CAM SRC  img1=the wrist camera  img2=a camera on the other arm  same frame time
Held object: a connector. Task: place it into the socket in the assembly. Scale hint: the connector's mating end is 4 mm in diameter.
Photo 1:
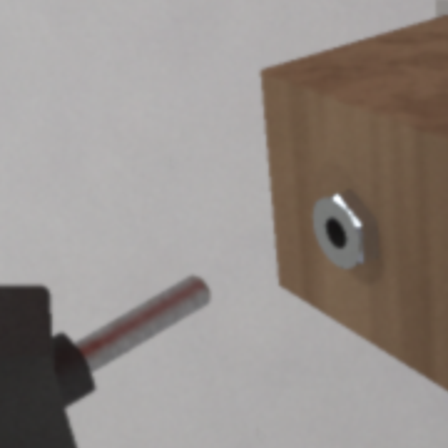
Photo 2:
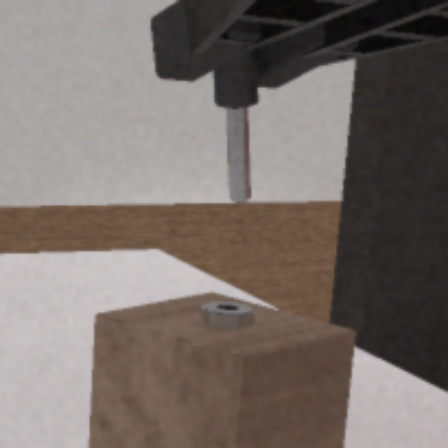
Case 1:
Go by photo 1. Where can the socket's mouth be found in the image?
(336, 233)

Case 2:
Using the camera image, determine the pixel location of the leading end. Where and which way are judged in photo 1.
(203, 287)

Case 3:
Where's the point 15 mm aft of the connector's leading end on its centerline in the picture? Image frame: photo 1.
(98, 348)

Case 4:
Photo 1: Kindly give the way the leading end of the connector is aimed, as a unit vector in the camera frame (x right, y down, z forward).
[0.86, -0.44, 0.26]

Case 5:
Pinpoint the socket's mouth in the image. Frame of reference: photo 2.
(228, 307)

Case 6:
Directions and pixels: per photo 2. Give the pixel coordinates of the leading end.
(240, 200)

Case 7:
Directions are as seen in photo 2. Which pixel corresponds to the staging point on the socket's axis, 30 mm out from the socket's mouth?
(240, 145)

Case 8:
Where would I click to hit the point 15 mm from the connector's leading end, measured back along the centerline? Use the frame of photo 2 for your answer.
(237, 119)

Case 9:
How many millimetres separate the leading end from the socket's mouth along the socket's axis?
20 mm

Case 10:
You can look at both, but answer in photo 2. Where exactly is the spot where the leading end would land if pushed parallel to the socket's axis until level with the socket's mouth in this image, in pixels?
(231, 309)

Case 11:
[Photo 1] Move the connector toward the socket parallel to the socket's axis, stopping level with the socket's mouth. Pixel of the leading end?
(342, 237)

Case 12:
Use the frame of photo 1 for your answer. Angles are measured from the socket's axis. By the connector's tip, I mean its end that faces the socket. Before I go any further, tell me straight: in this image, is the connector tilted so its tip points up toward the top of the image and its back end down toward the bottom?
Yes

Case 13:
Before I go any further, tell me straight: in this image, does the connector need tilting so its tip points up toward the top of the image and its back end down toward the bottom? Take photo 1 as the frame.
No

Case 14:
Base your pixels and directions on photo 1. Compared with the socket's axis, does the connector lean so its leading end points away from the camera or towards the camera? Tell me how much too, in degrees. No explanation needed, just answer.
5° towards

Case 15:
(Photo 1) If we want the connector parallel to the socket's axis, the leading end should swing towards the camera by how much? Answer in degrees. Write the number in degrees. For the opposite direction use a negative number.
-5

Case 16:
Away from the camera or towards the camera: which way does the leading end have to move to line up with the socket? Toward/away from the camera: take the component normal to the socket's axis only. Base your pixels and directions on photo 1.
away

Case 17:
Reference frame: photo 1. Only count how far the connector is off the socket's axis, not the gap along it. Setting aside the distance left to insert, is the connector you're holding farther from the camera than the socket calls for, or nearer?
Nearer

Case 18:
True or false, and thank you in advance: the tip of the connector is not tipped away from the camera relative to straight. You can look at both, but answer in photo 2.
False

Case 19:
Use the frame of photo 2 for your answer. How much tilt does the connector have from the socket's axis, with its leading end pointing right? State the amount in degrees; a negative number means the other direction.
+6

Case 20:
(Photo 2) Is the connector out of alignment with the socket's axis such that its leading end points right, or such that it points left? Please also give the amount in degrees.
6° right
